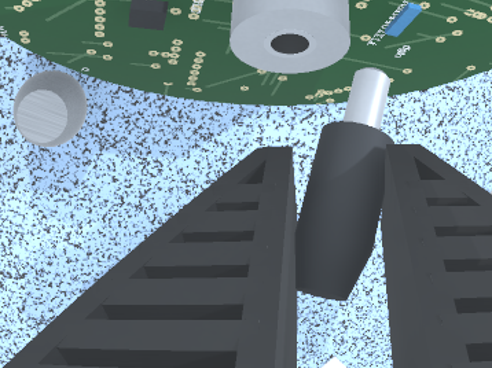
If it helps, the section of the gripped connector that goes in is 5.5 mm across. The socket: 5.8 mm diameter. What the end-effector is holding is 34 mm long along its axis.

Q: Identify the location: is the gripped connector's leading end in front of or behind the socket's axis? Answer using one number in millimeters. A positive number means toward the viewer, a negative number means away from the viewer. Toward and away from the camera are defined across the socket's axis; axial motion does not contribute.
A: -3.2

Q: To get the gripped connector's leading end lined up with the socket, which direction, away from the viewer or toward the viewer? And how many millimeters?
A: toward, 3.2 mm

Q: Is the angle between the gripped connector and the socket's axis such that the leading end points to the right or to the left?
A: right

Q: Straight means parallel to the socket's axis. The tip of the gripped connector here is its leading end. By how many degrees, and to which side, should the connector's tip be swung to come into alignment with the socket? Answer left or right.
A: 14 degrees, left
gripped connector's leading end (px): (373, 74)
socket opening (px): (290, 44)
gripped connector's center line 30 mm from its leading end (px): (327, 266)
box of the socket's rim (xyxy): [270, 33, 309, 54]
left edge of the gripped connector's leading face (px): (360, 71)
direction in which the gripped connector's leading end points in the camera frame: [0.22, -0.95, 0.21]
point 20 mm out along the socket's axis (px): (288, 169)
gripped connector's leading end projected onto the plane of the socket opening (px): (372, 53)
